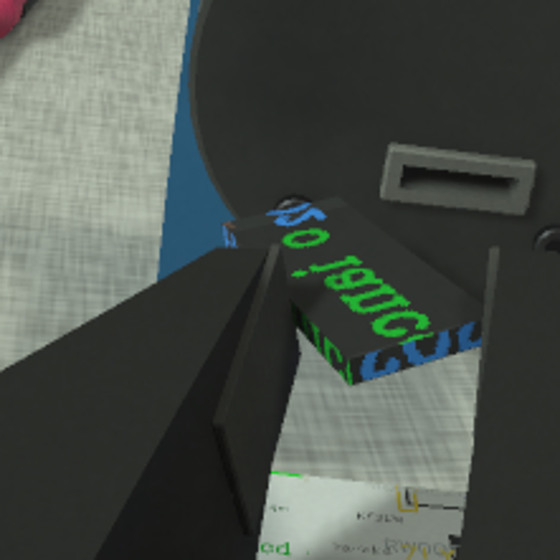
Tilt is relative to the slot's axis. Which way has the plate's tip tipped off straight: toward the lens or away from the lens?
Away from the lens, by 8°.

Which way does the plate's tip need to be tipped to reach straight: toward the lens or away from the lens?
Toward the lens, by 8°.

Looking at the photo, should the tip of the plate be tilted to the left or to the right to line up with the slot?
To the right.

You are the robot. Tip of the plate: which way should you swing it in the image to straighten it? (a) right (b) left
a

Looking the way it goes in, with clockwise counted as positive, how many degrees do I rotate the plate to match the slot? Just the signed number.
+15

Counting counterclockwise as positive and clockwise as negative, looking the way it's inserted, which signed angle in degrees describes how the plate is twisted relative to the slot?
15°

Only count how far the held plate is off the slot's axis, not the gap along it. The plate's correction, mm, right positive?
24.3 mm

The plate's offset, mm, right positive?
-24.3 mm

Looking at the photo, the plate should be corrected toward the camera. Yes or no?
No

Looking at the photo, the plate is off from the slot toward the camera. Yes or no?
Yes
